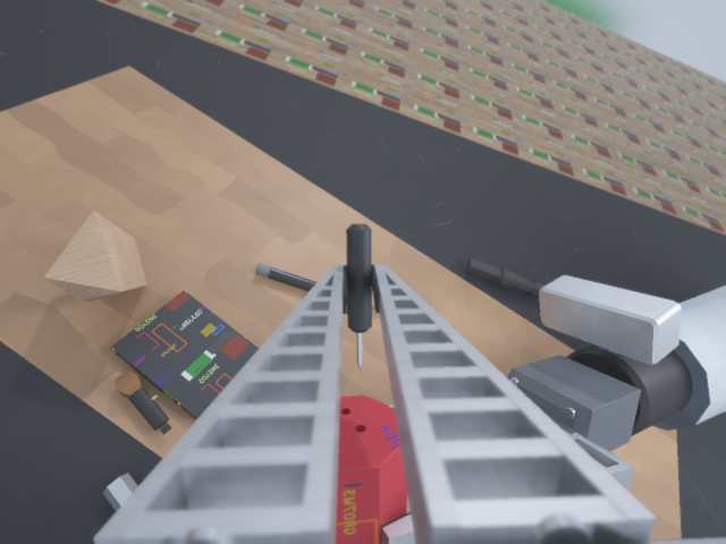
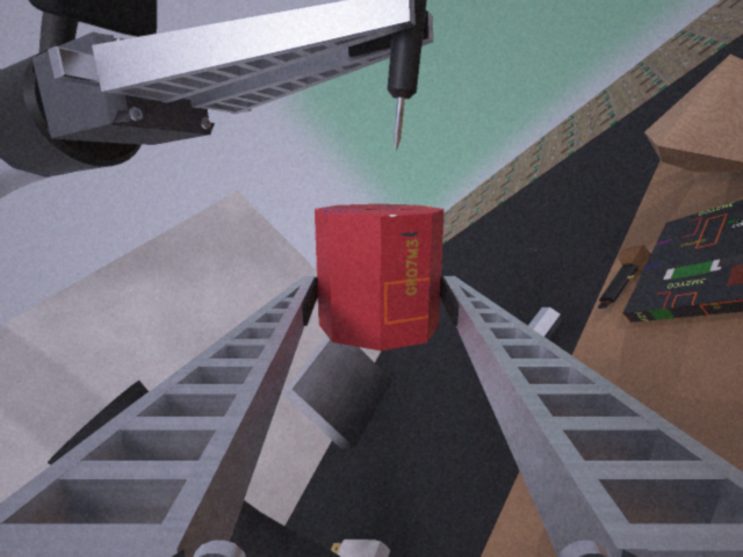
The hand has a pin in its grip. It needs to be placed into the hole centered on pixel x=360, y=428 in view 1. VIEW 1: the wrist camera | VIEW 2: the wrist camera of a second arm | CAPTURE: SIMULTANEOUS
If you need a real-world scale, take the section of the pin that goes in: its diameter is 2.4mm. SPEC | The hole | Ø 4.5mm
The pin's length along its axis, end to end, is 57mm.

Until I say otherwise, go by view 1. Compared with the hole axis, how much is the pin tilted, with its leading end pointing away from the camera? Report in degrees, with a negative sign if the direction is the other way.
-6

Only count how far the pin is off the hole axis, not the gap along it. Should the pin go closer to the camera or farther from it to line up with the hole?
Closer
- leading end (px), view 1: (360, 370)
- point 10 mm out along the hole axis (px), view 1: (360, 405)
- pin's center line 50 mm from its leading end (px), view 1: (358, 243)
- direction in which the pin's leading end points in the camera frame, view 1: [0.01, 0.99, 0.15]
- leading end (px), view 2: (395, 151)
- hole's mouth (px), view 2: (370, 209)
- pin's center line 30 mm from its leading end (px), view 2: (406, 48)
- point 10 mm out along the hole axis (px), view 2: (370, 180)
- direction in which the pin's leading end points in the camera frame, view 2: [-0.09, 0.95, 0.30]
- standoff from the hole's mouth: 19 mm
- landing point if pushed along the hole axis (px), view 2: (394, 210)
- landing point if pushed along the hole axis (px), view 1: (360, 413)
